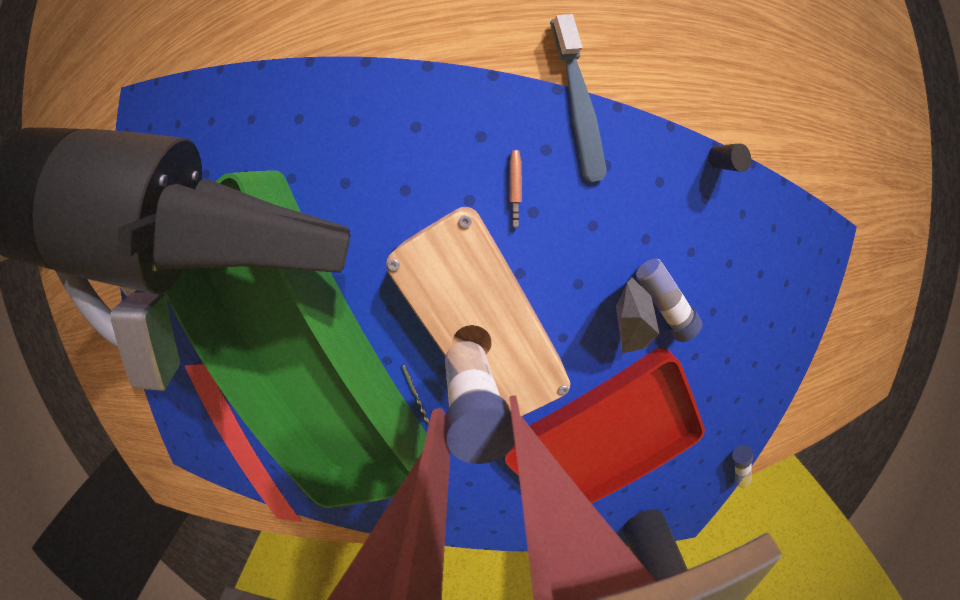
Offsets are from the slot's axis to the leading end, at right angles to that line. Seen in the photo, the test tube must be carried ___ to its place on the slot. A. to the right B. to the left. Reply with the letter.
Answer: A

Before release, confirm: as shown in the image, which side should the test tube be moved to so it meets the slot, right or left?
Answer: Right

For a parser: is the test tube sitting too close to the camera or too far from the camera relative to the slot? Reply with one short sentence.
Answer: It is too close to the camera.

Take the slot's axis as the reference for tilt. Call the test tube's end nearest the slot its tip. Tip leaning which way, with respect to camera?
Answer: Away from the camera.

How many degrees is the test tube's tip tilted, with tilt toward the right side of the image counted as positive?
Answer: -7°

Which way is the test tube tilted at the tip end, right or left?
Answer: Left
